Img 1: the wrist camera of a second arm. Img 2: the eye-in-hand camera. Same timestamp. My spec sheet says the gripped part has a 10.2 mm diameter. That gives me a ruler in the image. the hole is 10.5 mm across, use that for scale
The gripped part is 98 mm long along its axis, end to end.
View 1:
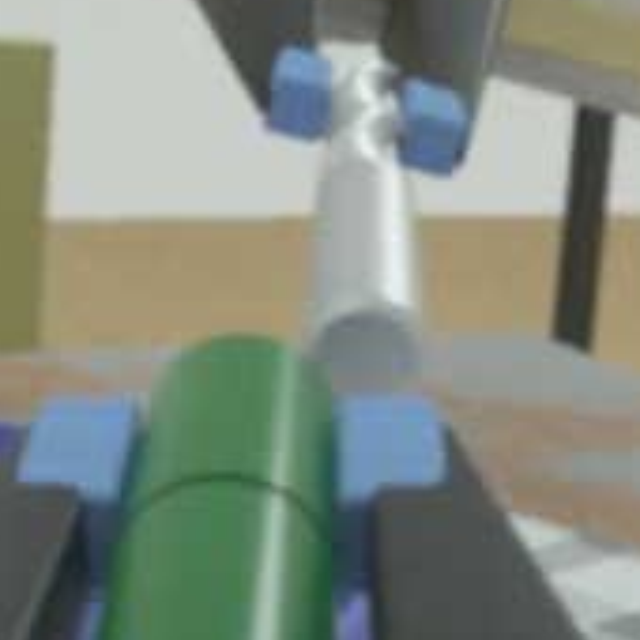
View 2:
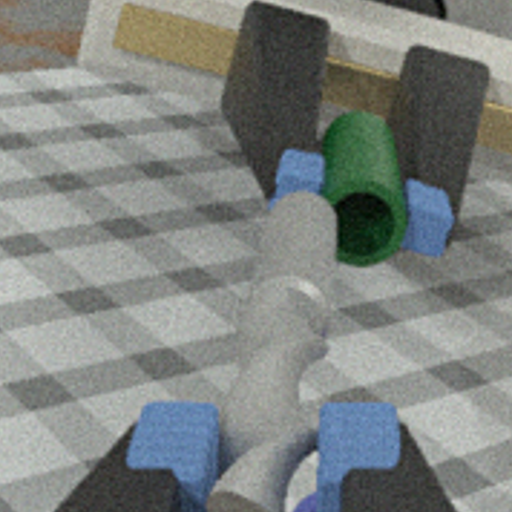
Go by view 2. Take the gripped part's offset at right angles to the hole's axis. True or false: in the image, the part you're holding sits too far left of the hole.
True
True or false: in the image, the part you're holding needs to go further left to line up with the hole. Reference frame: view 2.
False
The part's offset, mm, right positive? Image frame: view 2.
-8.9 mm
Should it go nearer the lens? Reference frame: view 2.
No
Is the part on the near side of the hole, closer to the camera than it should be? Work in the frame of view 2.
Yes
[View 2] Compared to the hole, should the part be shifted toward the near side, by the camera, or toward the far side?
Toward the far side, 3.1 mm.
